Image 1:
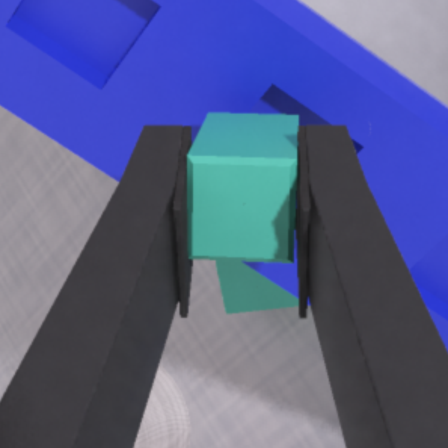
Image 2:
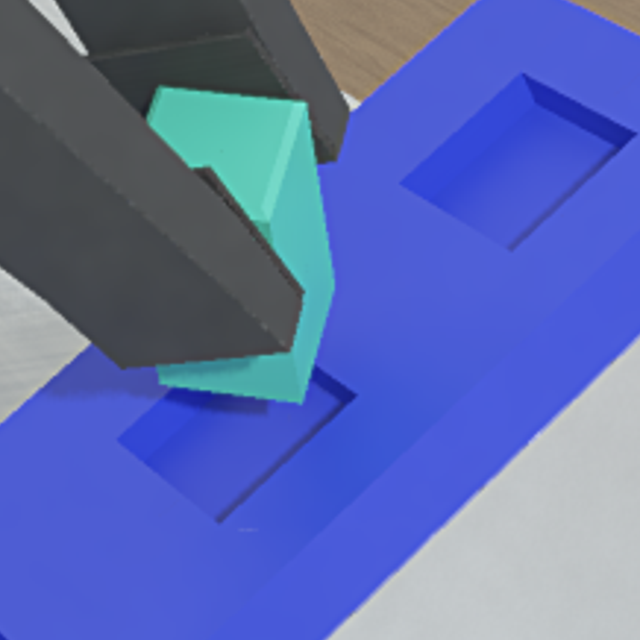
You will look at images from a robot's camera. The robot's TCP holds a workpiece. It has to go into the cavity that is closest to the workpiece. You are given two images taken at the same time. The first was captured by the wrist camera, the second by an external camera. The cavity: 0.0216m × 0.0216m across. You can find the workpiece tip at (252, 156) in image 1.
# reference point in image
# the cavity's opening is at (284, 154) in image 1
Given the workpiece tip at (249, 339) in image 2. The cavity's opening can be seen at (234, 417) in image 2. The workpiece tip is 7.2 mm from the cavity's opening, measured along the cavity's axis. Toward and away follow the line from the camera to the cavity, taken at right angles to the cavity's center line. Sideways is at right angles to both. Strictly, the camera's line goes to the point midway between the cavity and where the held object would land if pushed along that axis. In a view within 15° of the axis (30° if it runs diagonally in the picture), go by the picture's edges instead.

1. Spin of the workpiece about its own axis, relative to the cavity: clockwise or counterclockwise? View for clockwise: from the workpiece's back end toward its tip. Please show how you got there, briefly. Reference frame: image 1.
Across its tip, its midline runs from (213, 155) to (292, 157)
Matched to the cavity, that would run from (221, 133) to (284, 179)
So it's rolled about 36° counterclockwise
Answer: counterclockwise
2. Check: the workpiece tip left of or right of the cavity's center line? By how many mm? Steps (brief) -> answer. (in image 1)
Tip at (252, 156), cavity at (284, 154)
Gap along the axis ≈ 7.2 mm
Pushed straight in, it lands at (256, 137)
Its miss has a component of 30.3 px left
Scale that way ≈ 5.2 px/mm
Offset = 30.3 / 5.2 = 5.8 mm
Answer: left, 5.8 mm
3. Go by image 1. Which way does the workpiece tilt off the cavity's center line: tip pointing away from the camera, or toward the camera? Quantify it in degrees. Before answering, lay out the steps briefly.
If it were straight, the workpiece would be seen about 31° from end-on
It's seen about 14° from end-on
Its back end leans 31 - 14 = 17° toward the camera, so its tip points away from the camera
Answer: away, 17°
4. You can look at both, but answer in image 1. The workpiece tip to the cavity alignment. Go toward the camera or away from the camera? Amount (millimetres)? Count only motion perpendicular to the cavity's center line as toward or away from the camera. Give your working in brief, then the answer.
Image 1: tip at (252, 156), cavity at (284, 154)
Image 2: tip at (249, 339), cavity at (234, 417)
Let g be the gap along the axis, d the offset away from image 1's camera, and s the offset to the right in image 1
s ≈ -5.8 mm
In image 1 it looks 1.3 mm out along the axis: 0.51 g + 0.86 d + 0.03 s = 1.3
In image 2 it looks 6.6 mm out along the axis: 0.73 g + 0.51 d - 0.47 s = 6.6
Solving: g = 7.0 mm, d = -2.4 mm
Answer: away, 2.4 mm
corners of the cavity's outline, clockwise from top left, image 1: (272, 83), (364, 146), (295, 219), (207, 161)
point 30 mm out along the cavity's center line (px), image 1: (271, 245)
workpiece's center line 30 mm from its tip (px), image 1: (242, 203)
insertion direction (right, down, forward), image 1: [0.14, -0.50, 0.86]
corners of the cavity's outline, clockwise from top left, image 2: (115, 439), (249, 318), (358, 395), (219, 524)
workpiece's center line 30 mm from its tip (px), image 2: (216, 172)
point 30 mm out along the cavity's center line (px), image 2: (130, 246)
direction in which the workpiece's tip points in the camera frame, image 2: [0.09, 0.68, 0.72]
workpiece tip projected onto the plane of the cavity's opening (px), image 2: (273, 379)
